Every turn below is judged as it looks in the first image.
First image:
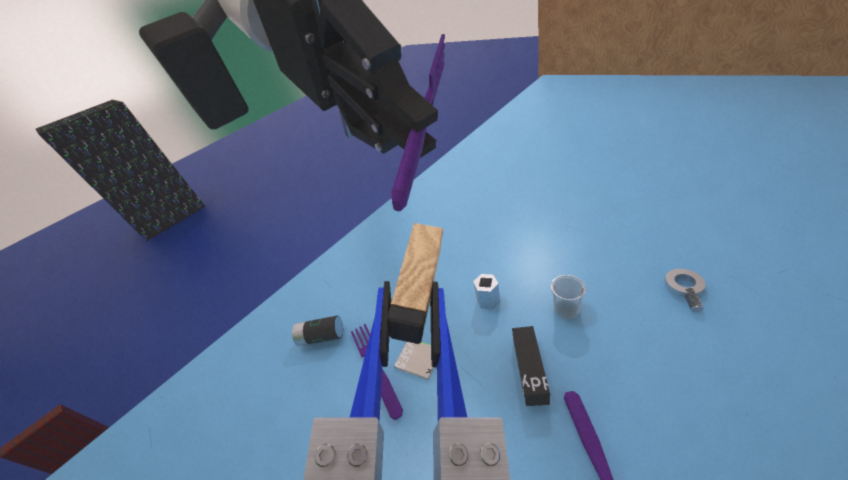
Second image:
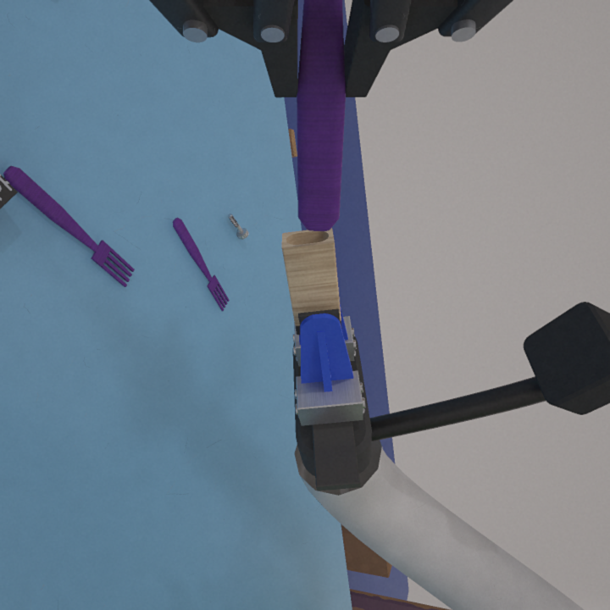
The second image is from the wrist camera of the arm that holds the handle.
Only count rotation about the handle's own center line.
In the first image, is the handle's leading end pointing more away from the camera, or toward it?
toward
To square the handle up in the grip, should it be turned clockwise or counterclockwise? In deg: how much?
clockwise, 3°
